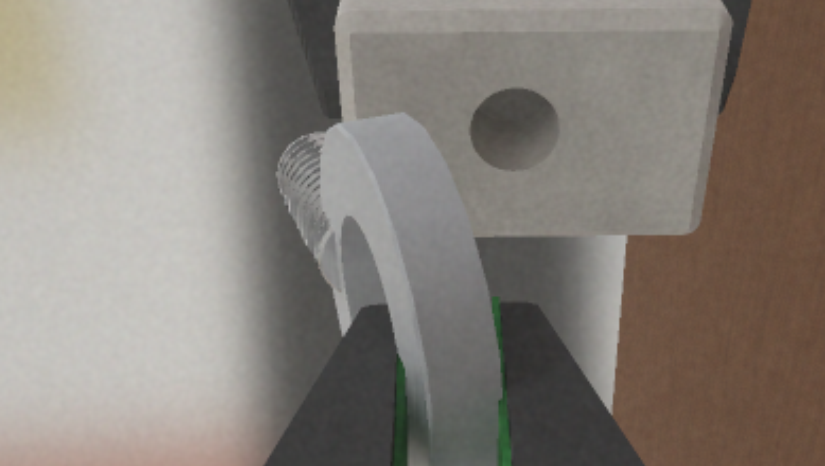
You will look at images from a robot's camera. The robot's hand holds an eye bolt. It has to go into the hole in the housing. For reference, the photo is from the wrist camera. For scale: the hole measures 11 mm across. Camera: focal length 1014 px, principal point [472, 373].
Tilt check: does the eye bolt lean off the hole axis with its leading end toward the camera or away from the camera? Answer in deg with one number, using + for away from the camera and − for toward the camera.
5

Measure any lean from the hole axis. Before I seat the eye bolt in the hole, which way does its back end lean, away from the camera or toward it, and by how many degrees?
Toward the camera, by 5 degrees.
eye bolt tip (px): [318, 171]
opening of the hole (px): [514, 130]
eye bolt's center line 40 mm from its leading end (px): [431, 364]
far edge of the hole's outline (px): [510, 171]
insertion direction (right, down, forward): [-0.02, -0.63, 0.77]
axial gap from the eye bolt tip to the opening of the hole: 11 mm
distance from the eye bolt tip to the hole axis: 23 mm
